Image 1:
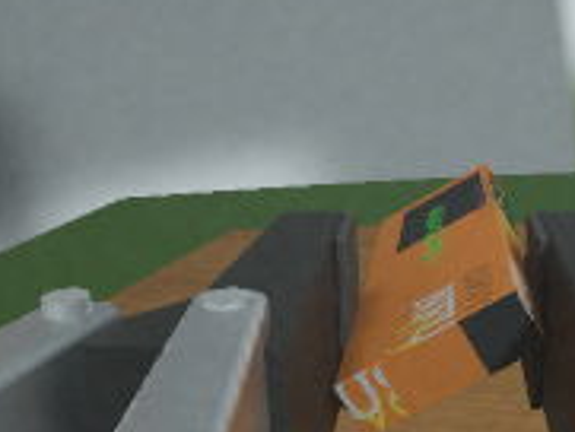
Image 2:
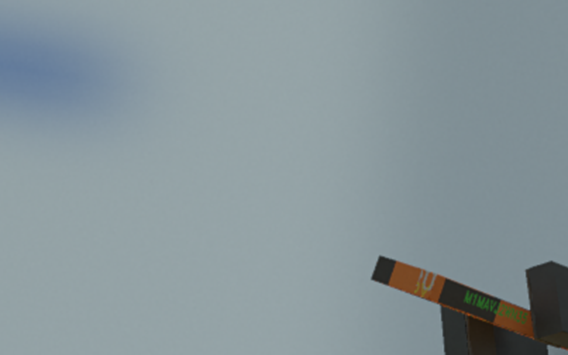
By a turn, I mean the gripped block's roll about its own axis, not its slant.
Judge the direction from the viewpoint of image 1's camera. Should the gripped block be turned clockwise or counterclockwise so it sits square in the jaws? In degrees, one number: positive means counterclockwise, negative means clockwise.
-30
